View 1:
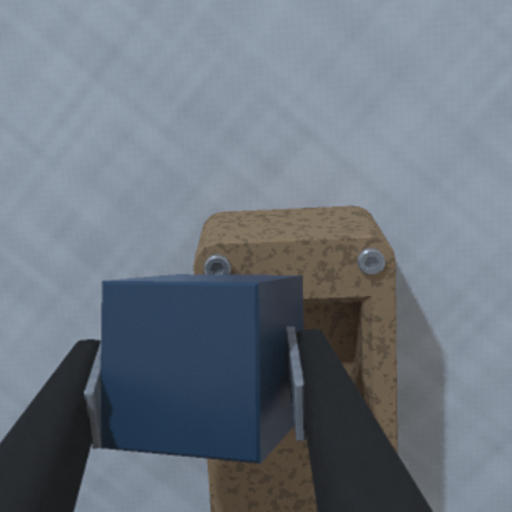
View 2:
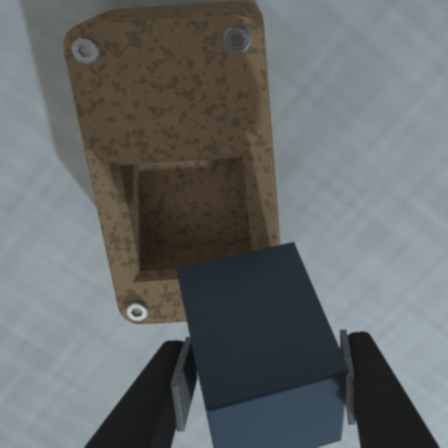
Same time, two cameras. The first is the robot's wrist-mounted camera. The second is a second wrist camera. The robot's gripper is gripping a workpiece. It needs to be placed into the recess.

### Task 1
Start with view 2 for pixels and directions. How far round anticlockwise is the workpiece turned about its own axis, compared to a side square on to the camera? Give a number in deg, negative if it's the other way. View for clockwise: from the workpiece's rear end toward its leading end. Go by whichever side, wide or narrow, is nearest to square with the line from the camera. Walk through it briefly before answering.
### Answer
Across its leading end, its midline runs from (185, 304) to (291, 279)
Square to the camera, that would run from (186, 308) to (291, 275)
So it's rolled about 7° clockwise
Final answer: -7

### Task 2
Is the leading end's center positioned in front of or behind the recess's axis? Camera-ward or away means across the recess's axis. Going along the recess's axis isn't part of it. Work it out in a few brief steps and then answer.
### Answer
View 2: leading end at (239, 291), recess at (188, 220)
View 1: leading end at (239, 341), recess at (297, 369)
Let g be the gap along the axis, d the offset away from view 2's camera, and s the offset to the right in view 2
s ≈ 15.3 mm
In view 2 it looks 13.2 mm out along the axis: 0.45 g + 0.89 d - 0.1 s = 13.2
In view 1 it looks -6.8 mm out along the axis: 0.46 g - 0.84 d - 0.3 s = -6.8
Solving: g = 13.2 mm, d = 9.9 mm
Final answer: Behind

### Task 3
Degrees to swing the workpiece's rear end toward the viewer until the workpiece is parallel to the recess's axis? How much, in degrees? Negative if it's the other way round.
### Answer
14

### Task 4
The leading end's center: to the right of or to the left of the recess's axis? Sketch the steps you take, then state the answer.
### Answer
Leading end at (239, 291), recess at (188, 220)
Gap along the axis ≈ 13.2 mm
Pushed straight in, it lands at (241, 263)
Its miss has a component of 60.4 px to the right
Scale that way ≈ 3.95 px/mm
Offset = 60.4 / 3.95 = 15.3 mm
Final answer: Right

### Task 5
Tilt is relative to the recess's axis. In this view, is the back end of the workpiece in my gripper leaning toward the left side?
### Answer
No
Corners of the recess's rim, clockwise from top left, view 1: (227, 310), (362, 305), (365, 428), (235, 431)
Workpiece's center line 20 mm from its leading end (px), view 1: (207, 354)
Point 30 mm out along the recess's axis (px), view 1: (306, 446)
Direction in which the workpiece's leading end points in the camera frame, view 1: [0.32, 0.10, 0.94]
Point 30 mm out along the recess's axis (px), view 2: (169, 284)
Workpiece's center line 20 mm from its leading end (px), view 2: (260, 361)
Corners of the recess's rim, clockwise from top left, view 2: (118, 168), (242, 159), (253, 267), (138, 275)
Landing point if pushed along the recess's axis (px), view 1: (240, 315)
